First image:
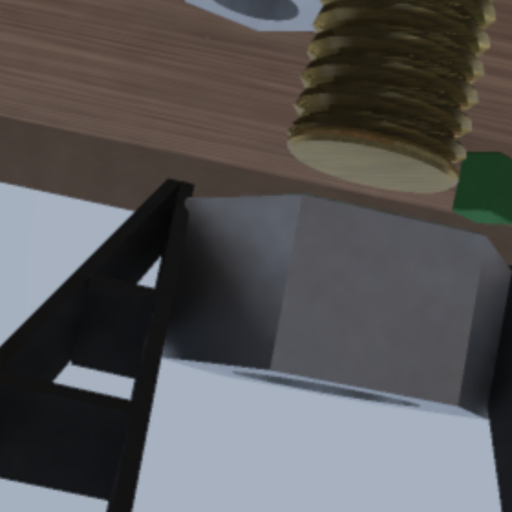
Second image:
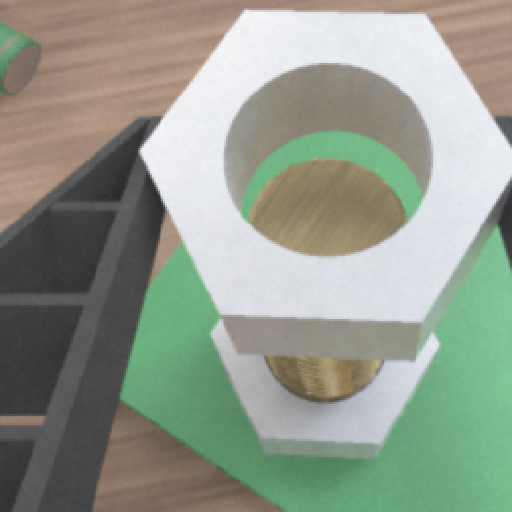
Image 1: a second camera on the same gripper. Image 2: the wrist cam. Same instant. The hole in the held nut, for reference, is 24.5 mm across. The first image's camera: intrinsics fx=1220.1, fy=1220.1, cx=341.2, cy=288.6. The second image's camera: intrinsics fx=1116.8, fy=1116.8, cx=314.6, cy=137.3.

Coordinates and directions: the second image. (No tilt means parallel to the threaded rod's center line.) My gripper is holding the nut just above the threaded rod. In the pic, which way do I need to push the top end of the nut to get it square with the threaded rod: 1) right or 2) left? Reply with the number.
1
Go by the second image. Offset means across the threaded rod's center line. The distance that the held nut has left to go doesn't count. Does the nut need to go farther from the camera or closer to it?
Farther from the camera, by 1 mm.
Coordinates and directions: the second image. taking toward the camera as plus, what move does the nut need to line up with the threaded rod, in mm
-1 mm
